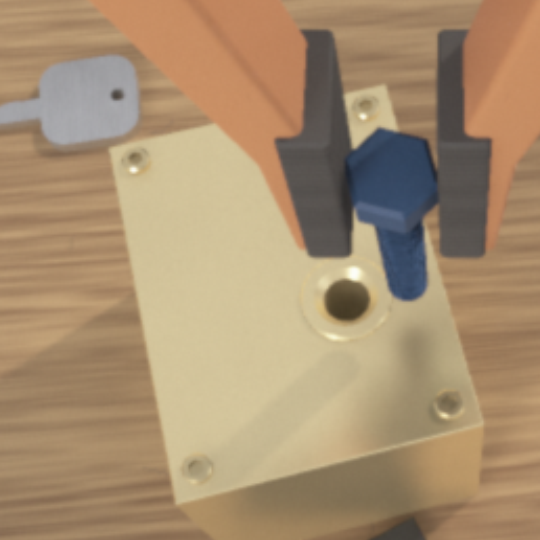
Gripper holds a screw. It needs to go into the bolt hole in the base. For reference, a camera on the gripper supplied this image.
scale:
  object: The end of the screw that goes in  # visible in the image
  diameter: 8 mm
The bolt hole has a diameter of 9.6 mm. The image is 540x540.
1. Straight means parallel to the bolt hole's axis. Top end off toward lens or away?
toward
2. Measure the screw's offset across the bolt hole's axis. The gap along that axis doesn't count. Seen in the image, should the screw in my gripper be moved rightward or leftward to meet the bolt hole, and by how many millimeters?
Leftward, 12.4 mm
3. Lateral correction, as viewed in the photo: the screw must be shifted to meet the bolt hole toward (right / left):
Left
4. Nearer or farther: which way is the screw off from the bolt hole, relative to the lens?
Nearer
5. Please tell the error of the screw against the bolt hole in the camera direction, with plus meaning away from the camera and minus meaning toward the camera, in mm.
-5.4 mm
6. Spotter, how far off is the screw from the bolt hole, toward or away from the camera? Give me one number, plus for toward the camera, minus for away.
+5.4 mm
